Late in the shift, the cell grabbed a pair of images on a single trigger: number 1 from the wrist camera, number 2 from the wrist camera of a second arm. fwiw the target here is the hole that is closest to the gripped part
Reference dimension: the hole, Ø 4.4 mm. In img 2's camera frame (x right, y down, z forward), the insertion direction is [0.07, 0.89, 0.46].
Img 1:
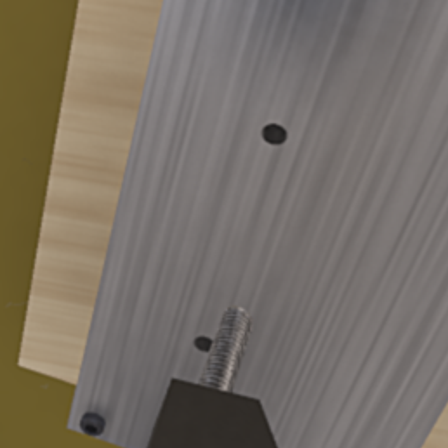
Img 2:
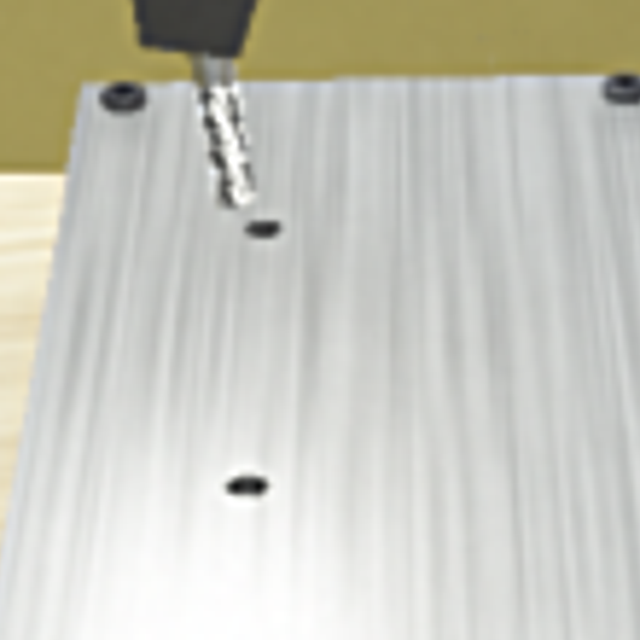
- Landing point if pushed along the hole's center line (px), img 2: (246, 504)
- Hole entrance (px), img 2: (247, 486)
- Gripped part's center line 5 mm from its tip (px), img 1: (227, 350)
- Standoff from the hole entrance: 33.3 mm
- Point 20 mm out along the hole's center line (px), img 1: (258, 222)
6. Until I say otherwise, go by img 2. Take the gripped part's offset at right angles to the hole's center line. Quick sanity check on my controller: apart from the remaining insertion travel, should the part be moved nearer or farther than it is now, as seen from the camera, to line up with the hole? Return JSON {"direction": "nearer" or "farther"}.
{"direction": "farther"}
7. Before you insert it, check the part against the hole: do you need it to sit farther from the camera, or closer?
Farther
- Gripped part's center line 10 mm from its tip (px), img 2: (218, 101)
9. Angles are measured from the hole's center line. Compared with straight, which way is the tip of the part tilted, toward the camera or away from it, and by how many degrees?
Toward the camera, 3.9°
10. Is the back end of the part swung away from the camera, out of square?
Yes
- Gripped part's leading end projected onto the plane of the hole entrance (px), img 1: (269, 149)
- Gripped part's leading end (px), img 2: (234, 199)
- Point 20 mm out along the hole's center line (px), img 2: (240, 308)
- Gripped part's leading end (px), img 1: (238, 318)
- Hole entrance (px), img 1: (274, 134)
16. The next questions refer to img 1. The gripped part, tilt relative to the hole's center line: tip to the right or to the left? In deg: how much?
Right, 6.5 degrees
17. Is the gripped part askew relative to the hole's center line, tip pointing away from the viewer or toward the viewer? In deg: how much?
Away, 4.3 degrees
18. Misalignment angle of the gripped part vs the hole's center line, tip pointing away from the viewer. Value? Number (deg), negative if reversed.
4.3
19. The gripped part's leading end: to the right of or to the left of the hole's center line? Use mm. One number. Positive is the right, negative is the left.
-0.3
